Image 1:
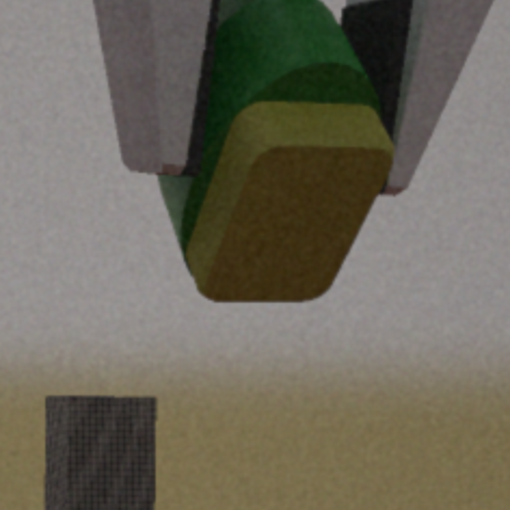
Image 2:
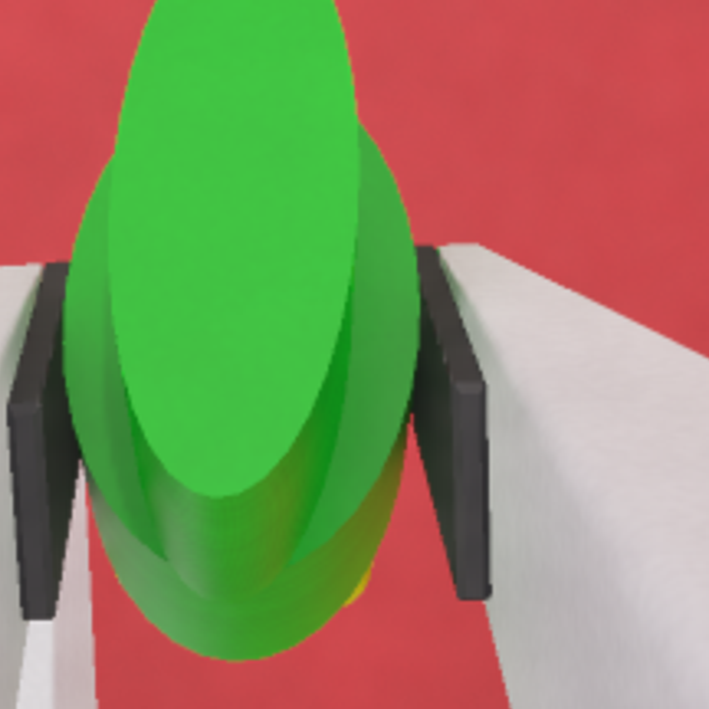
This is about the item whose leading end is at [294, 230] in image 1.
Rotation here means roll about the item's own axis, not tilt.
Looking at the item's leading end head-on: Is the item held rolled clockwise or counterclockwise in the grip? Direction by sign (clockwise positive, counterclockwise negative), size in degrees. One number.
-5
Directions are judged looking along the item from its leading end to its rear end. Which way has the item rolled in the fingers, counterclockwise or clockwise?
Counterclockwise
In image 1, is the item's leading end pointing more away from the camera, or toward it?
Toward
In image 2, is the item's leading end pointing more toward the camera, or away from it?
Away
